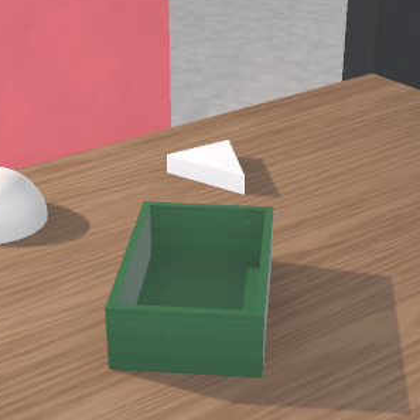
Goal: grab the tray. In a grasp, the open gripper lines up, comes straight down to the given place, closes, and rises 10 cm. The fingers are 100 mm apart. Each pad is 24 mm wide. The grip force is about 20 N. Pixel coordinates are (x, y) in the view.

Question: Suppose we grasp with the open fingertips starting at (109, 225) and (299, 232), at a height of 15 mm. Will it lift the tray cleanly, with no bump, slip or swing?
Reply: Yes
